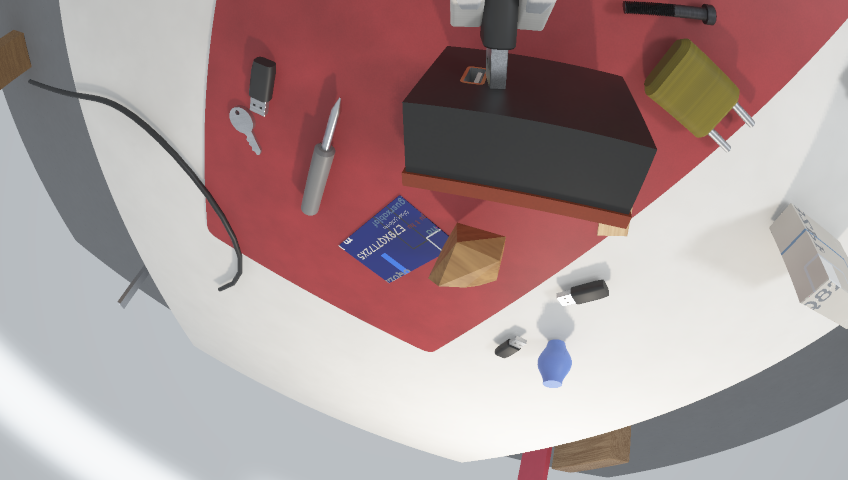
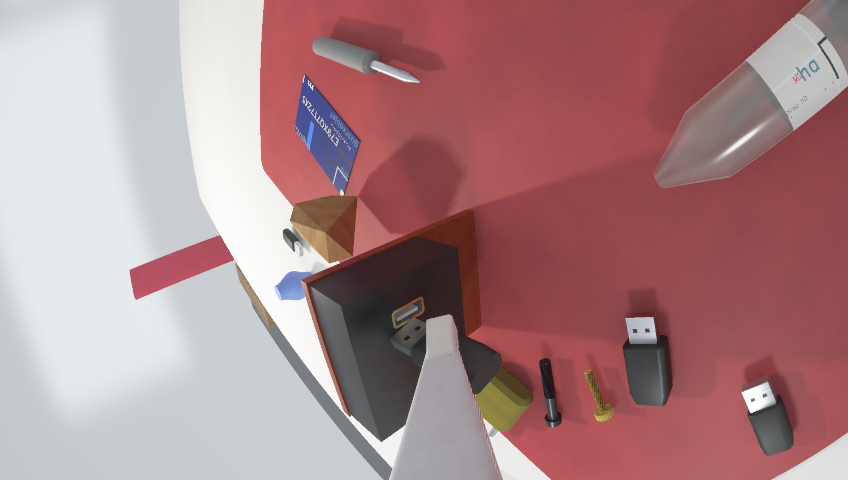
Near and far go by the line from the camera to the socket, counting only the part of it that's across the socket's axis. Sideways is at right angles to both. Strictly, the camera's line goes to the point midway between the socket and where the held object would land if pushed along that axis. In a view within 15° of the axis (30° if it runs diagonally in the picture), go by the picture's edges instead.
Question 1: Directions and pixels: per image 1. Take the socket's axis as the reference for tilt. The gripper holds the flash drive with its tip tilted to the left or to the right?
The tip is tilted to the right.
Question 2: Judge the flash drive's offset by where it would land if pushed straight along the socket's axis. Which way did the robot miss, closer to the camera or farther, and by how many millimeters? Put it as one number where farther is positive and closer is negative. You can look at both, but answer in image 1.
-4.3 mm
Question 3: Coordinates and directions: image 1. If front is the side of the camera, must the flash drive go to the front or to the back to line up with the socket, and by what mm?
To the back, 4.3 mm.
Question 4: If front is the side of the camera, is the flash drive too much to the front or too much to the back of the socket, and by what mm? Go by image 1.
Too much to the front, 4.3 mm.
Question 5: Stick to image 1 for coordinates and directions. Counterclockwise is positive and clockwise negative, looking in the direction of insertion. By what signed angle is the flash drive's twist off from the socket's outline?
+13°
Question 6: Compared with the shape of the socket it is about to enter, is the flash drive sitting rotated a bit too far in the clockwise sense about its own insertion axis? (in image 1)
No
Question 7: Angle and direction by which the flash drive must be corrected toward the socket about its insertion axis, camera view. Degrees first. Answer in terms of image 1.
13° clockwise
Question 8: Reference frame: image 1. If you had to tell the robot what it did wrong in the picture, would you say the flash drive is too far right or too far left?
I'd say it's too far right.
